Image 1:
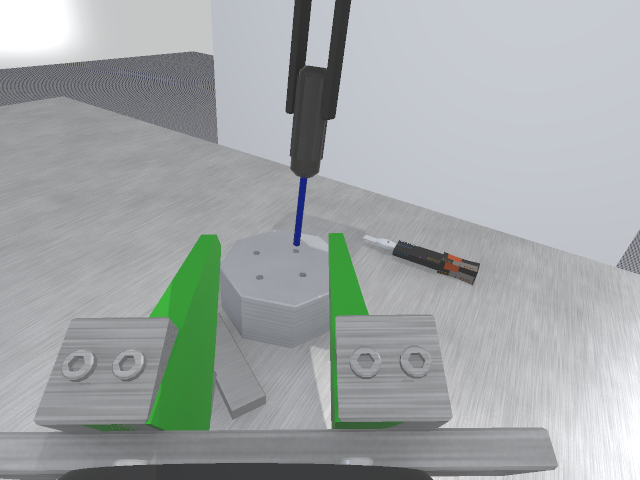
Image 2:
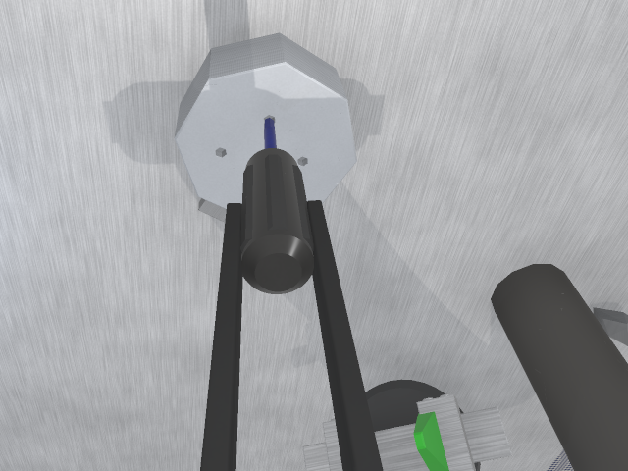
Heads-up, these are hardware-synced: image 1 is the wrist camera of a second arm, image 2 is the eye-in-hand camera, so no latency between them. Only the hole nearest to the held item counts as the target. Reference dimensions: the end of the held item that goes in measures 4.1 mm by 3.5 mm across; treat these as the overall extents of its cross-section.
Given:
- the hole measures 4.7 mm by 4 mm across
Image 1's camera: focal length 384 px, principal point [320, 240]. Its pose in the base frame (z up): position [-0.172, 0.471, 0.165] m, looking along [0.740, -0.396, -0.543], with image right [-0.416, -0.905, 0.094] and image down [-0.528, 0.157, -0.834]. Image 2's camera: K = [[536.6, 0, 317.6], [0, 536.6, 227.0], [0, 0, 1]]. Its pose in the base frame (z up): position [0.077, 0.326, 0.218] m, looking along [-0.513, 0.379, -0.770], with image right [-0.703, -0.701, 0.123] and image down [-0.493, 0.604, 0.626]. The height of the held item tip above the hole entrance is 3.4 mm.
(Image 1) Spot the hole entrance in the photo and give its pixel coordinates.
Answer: [295, 250]
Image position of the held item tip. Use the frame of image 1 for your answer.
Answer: [296, 245]
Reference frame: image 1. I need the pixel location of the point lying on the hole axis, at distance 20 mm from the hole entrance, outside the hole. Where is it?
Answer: [297, 222]
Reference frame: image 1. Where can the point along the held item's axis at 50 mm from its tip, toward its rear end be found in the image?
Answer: [305, 164]
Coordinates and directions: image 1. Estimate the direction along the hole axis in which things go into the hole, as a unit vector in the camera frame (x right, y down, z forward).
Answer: [-0.09, 0.83, 0.54]
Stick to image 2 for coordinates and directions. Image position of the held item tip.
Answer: [268, 122]
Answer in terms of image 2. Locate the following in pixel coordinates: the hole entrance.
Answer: [269, 120]
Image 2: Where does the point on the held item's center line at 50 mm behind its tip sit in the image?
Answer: [272, 177]
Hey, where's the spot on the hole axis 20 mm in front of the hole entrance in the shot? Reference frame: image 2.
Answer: [272, 147]
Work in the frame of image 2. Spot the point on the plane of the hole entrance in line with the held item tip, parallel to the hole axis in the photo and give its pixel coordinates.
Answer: [268, 118]
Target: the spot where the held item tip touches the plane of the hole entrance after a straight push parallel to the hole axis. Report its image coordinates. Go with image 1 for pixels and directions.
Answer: [296, 249]
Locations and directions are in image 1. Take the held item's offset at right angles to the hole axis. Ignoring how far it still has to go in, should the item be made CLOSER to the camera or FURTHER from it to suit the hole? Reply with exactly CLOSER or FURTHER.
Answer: CLOSER
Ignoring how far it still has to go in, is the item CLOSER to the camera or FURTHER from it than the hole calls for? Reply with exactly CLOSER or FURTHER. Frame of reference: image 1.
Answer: FURTHER
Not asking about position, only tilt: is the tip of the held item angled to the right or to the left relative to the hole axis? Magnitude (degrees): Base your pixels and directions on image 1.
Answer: Left, 2°
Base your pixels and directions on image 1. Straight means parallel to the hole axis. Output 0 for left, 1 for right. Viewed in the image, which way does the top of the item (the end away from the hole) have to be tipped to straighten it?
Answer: 0
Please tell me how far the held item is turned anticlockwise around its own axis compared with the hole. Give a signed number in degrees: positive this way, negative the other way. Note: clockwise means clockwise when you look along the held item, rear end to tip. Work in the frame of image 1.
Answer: -14
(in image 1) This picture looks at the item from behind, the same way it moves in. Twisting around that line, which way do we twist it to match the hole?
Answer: Counterclockwise.
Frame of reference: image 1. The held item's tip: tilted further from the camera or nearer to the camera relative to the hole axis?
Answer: Nearer
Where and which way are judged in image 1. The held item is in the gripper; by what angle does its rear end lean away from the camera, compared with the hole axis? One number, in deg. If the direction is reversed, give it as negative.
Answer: 9
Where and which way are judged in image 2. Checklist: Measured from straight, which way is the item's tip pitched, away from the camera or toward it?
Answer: The tip is pitched 9° away from the camera.
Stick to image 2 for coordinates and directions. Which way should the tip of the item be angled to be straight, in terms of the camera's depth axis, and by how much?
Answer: Toward the camera, 9°
